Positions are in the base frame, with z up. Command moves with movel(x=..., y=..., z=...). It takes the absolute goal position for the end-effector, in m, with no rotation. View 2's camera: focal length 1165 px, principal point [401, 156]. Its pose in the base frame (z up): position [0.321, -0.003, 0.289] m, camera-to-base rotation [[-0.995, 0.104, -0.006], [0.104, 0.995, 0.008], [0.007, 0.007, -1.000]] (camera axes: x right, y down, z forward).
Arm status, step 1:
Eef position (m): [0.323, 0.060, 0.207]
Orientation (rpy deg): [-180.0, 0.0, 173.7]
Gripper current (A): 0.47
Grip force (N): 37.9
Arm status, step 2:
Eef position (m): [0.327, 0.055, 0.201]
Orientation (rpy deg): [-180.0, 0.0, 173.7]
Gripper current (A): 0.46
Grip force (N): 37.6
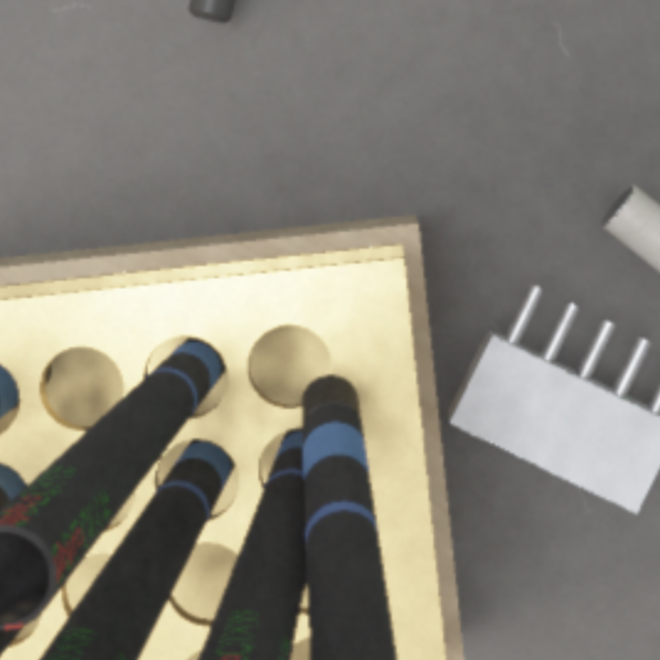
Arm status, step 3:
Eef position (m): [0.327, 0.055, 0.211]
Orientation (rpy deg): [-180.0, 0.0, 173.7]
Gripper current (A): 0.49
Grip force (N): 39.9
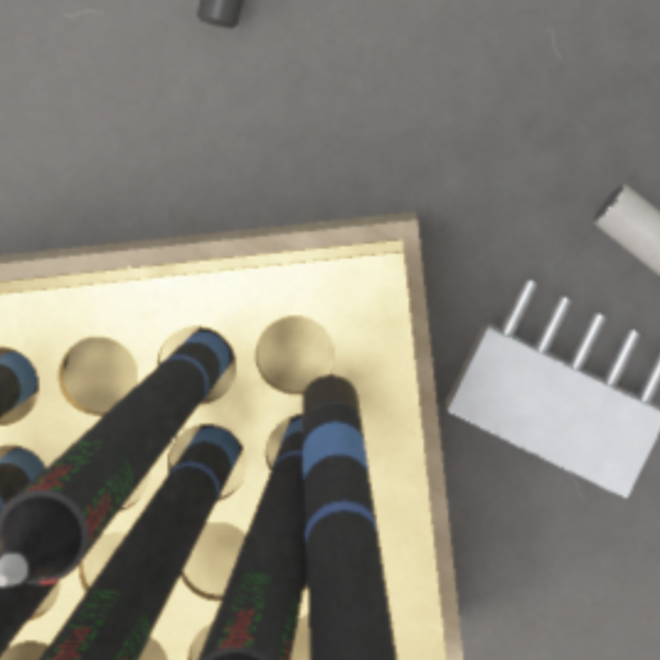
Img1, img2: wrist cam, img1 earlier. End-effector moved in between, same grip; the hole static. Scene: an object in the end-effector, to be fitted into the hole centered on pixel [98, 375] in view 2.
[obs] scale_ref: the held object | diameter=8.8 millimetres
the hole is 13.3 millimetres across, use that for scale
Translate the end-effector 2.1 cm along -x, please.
movel(x=0.306, y=0.055, z=0.211)
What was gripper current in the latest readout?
0.49 A
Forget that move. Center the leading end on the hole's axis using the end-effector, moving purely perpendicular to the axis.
movel(x=0.365, y=0.050, z=0.211)
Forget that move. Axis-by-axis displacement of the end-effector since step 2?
[0.000, 0.000, 0.010]
